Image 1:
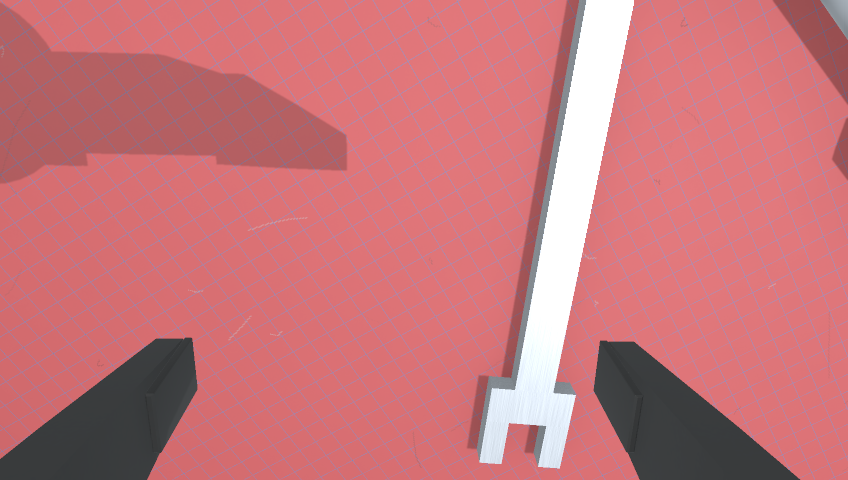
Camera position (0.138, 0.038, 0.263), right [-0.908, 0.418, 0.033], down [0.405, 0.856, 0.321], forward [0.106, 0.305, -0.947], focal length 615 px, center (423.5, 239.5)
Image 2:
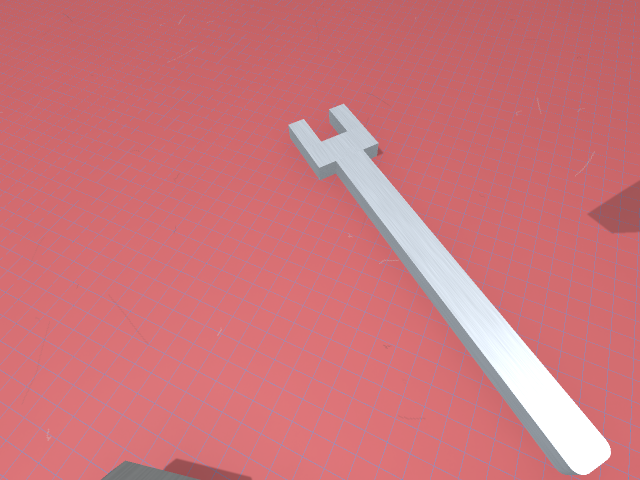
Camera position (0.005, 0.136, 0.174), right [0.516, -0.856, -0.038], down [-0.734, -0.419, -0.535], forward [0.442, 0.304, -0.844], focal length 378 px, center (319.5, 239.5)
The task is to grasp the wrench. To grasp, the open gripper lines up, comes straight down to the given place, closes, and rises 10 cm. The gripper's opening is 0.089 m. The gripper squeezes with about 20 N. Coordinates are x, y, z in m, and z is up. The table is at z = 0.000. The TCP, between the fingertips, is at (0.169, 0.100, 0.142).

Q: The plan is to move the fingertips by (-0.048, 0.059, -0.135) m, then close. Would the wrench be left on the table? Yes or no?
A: No

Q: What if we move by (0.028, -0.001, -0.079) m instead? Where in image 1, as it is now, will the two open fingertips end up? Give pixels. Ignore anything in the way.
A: (195, 274) and (452, 277)

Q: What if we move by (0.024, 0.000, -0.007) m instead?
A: (114, 386) and (492, 387)

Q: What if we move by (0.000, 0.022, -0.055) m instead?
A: (289, 330) and (568, 332)

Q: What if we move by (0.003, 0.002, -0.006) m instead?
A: (196, 363) and (579, 364)
